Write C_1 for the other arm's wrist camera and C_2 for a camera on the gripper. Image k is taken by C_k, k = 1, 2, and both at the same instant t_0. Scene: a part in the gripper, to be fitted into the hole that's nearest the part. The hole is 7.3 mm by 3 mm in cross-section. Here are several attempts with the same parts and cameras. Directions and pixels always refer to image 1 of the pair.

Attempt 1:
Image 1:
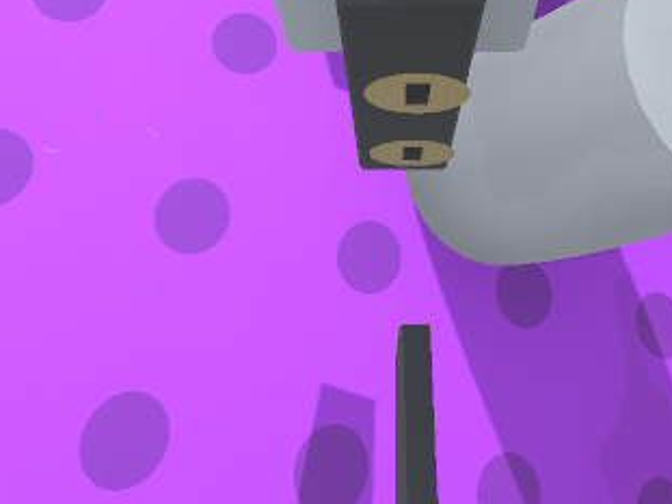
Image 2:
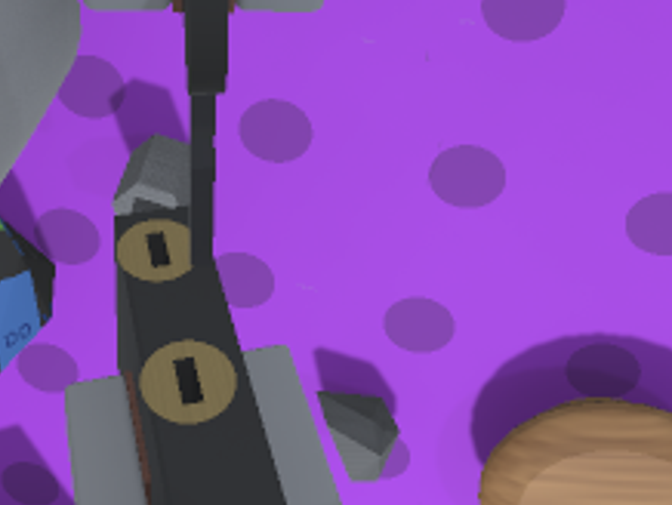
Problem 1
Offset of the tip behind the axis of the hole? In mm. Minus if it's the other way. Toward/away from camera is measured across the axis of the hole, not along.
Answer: -4.1

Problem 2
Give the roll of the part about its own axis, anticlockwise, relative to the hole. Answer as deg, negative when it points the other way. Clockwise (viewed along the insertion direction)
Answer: -9

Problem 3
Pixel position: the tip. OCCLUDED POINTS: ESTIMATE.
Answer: (414, 325)

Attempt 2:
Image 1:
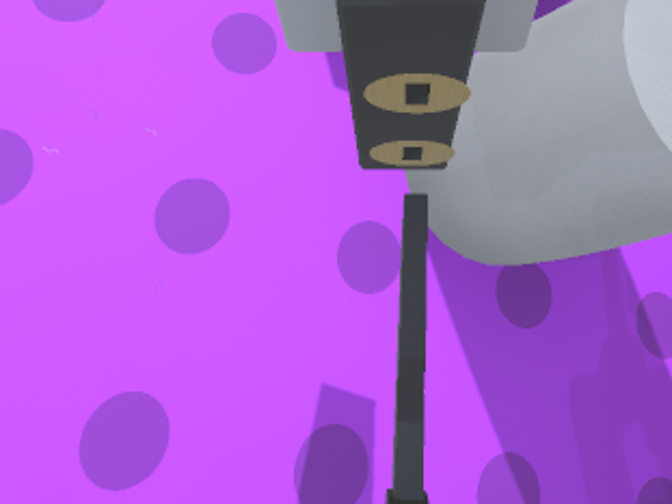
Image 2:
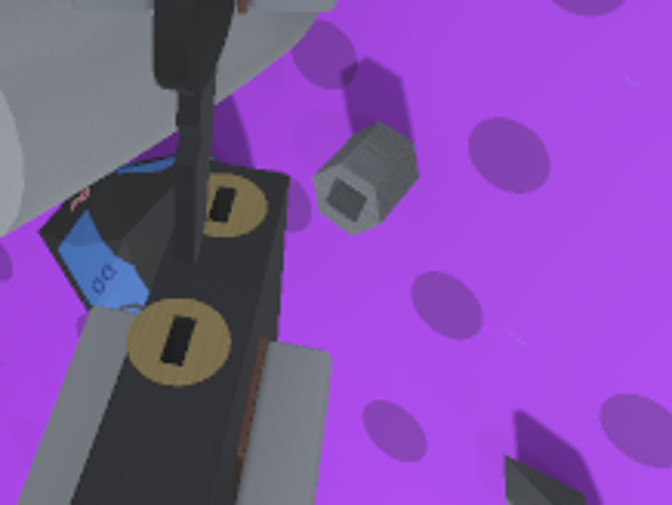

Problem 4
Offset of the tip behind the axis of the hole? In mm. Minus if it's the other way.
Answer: 2.6

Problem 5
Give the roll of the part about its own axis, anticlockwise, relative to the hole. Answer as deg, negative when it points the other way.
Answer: -2

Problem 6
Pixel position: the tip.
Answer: (415, 195)

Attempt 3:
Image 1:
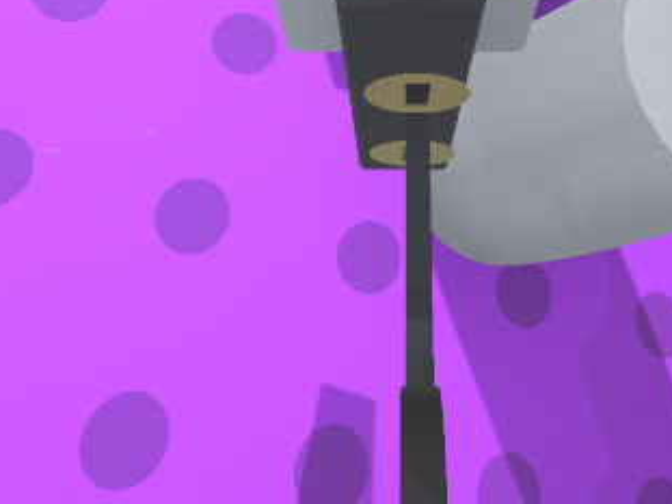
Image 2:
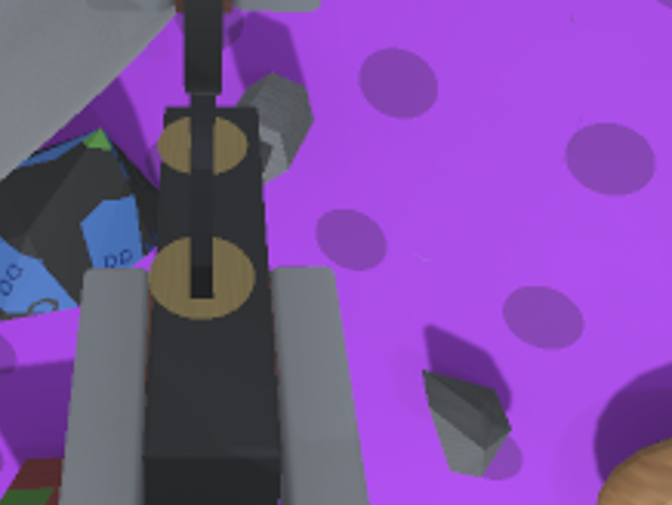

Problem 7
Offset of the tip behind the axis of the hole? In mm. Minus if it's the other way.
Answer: 0.0

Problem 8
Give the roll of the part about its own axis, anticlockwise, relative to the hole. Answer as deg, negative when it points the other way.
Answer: 0

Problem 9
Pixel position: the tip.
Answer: (417, 115)
